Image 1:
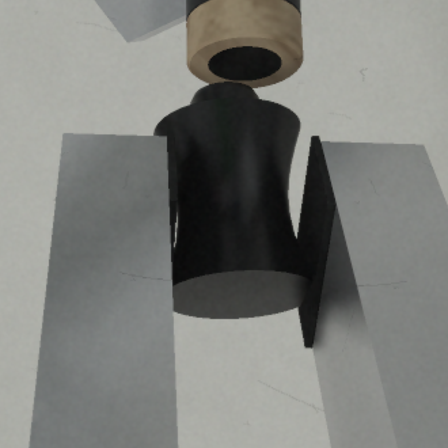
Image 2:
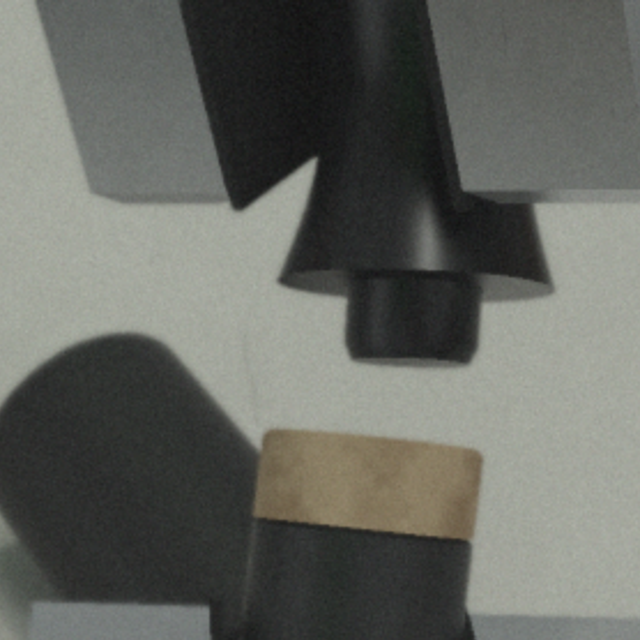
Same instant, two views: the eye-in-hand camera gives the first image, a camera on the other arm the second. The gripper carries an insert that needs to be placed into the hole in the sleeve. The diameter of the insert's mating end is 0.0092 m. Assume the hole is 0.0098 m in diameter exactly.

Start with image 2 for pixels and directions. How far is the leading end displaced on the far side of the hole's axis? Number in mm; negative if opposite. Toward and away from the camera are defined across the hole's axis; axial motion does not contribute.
-2.5
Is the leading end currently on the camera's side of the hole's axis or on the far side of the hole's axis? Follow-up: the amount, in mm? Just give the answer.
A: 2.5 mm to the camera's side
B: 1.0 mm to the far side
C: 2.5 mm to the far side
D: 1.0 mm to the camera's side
A
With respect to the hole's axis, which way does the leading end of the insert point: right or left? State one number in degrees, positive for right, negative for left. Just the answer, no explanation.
3.1
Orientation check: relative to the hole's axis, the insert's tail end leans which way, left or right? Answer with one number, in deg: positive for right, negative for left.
-3.1
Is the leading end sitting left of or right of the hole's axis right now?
Right
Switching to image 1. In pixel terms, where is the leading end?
(224, 96)
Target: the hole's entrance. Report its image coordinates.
(244, 64)
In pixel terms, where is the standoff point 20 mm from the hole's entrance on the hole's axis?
(249, 205)
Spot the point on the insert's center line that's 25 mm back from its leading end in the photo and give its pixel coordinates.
(238, 279)
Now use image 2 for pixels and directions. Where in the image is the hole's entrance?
(372, 440)
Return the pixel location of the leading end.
(410, 363)
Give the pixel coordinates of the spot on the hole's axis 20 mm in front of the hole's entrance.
(405, 150)
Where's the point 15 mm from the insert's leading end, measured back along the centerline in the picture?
(423, 139)
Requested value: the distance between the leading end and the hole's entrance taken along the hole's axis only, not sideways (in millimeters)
5.3 mm
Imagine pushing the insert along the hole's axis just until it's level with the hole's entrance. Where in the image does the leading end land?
(401, 441)
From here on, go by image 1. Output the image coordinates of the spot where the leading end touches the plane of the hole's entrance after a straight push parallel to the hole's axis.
(223, 60)
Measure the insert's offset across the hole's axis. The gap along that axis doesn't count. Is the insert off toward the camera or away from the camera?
toward the camera
